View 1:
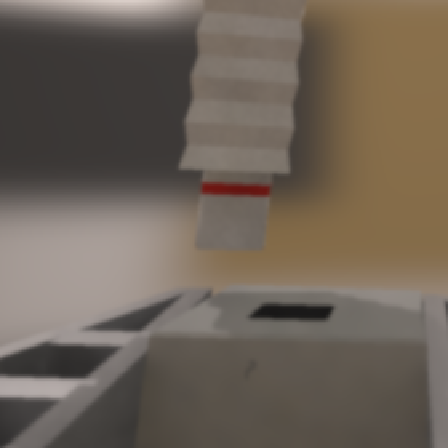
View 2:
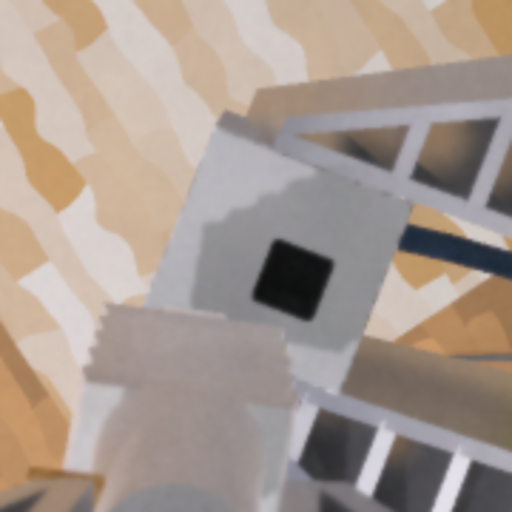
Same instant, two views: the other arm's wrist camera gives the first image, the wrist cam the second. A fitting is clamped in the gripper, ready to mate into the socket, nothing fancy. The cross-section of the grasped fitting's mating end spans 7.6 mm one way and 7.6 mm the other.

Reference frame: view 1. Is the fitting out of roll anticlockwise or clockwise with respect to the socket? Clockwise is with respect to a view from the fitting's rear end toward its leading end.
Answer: Anticlockwise
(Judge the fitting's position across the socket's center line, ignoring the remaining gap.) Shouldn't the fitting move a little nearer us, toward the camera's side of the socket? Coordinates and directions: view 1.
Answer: Yes
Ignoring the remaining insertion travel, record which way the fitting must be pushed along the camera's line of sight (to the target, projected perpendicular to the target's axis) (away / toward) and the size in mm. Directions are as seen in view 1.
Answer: Toward, 10.5 mm
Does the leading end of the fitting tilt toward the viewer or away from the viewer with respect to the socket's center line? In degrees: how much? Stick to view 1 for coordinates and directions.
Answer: Away, 4.9°
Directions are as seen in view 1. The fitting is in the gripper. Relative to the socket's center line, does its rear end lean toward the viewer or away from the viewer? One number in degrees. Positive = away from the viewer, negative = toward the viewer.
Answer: -4.9
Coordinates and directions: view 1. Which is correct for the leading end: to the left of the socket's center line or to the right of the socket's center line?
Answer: Left
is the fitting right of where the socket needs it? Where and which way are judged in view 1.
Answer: no
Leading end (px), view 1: [231, 243]
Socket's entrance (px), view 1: [293, 311]
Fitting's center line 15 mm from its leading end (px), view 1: [246, 113]
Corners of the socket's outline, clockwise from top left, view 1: [245, 318], [263, 303], [336, 305], [327, 321]
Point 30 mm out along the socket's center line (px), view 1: [313, 22]
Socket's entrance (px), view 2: [293, 280]
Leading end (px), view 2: [187, 342]
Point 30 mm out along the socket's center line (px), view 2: [286, 371]
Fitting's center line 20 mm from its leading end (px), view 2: [182, 411]
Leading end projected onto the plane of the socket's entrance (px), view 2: [193, 327]
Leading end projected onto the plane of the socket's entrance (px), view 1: [226, 293]
